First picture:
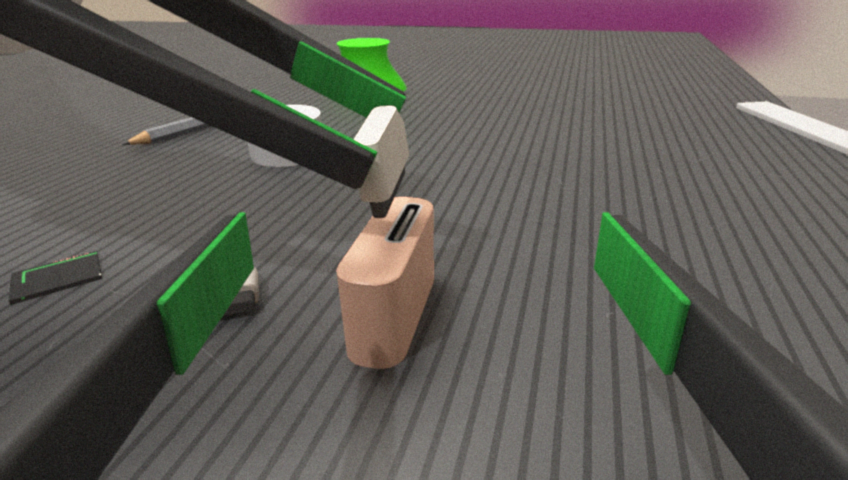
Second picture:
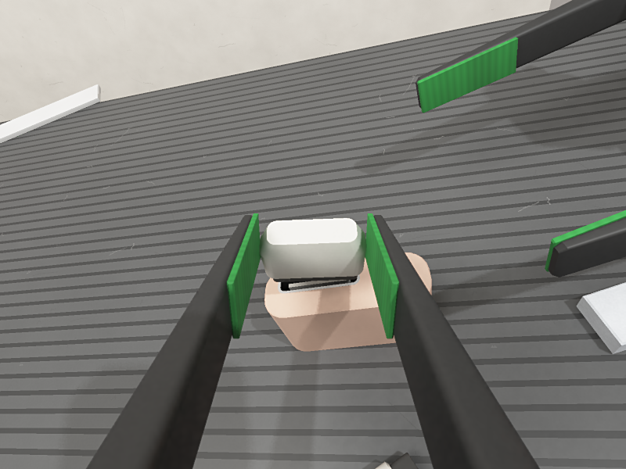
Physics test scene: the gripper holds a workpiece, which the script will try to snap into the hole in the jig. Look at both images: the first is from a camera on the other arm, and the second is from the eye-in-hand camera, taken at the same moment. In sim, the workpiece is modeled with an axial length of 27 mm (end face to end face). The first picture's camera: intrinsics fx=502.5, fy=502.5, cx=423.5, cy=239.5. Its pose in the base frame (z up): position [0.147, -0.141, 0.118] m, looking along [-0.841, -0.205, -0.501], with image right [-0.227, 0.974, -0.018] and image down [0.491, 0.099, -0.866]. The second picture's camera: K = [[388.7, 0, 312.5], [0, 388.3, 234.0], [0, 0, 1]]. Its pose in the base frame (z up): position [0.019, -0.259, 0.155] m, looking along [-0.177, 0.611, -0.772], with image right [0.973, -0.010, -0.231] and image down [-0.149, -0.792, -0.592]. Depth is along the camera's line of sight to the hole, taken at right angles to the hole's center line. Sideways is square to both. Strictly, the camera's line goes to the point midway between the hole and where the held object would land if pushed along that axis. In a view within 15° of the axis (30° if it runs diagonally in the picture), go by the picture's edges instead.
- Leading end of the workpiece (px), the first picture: [390, 193]
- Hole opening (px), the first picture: [404, 221]
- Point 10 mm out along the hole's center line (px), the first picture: [403, 196]
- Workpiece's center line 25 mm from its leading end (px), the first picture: [376, 128]
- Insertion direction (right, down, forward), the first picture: [0.02, 0.87, 0.50]
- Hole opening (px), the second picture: [318, 280]
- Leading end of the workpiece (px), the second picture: [315, 274]
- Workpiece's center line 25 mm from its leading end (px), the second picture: [311, 234]
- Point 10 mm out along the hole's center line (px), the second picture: [311, 266]
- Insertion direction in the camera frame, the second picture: [0.23, 0.59, 0.77]
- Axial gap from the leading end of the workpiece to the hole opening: 11.3 mm
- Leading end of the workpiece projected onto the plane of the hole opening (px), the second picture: [322, 290]
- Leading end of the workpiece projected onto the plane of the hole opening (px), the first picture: [391, 222]
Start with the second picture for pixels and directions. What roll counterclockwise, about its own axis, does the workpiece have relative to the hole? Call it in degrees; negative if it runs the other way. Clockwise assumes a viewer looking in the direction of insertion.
0
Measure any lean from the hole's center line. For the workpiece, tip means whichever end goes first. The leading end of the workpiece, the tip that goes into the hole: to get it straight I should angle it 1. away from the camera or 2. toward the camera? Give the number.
2
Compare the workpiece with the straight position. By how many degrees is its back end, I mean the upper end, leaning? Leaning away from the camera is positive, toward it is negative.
-8°
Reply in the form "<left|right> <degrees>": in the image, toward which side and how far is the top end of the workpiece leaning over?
right 9
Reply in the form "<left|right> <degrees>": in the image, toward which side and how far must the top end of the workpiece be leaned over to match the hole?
left 9
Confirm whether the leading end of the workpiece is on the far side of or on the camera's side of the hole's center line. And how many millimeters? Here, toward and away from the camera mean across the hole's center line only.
Camera's side, 4.6 mm
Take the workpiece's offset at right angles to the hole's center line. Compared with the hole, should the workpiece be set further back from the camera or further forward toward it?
Further back
